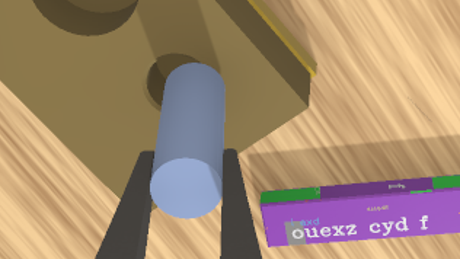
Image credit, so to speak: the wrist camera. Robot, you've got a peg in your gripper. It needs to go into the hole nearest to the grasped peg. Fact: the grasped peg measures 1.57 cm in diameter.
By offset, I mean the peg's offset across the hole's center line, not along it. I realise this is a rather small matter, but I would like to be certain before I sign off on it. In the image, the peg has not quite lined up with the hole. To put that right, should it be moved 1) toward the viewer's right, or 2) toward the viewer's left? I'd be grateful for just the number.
2

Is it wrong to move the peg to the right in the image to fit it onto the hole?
Yes

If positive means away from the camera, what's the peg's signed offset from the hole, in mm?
-2 mm

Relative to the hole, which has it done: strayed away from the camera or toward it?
toward

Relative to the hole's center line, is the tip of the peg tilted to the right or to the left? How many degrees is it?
6° left
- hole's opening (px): [177, 85]
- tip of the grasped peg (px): [194, 89]
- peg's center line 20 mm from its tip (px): [191, 129]
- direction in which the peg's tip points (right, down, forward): [0.00, -0.46, 0.89]
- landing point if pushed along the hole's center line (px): [196, 84]
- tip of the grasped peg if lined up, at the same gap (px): [175, 91]
